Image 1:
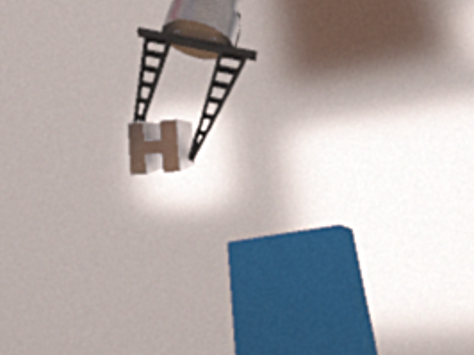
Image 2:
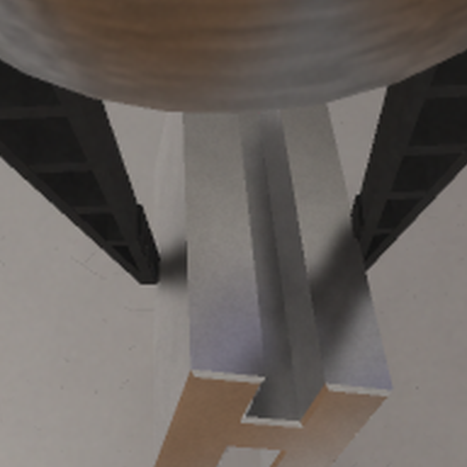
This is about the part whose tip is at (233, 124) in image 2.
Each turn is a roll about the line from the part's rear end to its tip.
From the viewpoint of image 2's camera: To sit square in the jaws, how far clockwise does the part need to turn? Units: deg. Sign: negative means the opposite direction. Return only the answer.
-18.0
